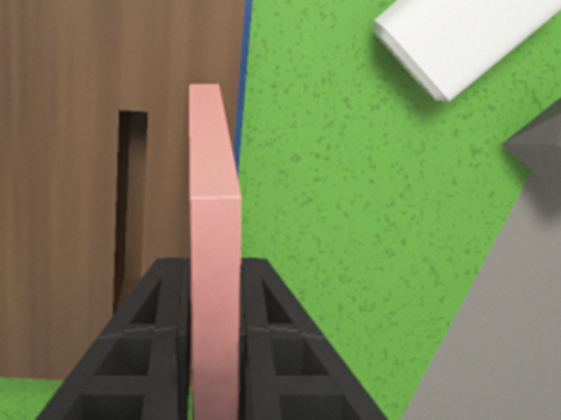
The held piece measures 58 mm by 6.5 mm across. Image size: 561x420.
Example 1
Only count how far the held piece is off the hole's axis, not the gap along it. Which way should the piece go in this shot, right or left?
It should go left.
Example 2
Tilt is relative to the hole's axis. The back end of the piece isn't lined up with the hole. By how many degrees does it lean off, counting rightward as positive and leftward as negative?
+2°
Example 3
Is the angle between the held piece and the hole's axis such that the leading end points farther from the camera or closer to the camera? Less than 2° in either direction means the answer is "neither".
neither
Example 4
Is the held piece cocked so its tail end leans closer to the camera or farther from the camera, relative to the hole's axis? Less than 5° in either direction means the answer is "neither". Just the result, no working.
neither
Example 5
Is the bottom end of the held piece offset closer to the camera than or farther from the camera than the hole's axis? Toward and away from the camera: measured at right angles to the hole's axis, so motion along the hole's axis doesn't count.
closer
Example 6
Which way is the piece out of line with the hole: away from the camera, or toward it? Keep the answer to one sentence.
It is out of line toward the camera.
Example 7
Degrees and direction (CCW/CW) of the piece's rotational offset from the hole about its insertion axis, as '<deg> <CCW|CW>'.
4 CCW
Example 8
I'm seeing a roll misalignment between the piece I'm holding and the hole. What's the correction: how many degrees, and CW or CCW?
4° CW
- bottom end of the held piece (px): (204, 206)
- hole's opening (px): (129, 225)
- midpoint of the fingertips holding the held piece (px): (211, 297)
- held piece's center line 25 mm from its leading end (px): (207, 265)
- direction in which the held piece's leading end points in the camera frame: [-0.04, -0.23, 0.97]
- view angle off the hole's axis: 30°
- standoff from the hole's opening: 5 mm
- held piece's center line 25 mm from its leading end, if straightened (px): (202, 267)
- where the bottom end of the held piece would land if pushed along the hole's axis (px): (204, 196)
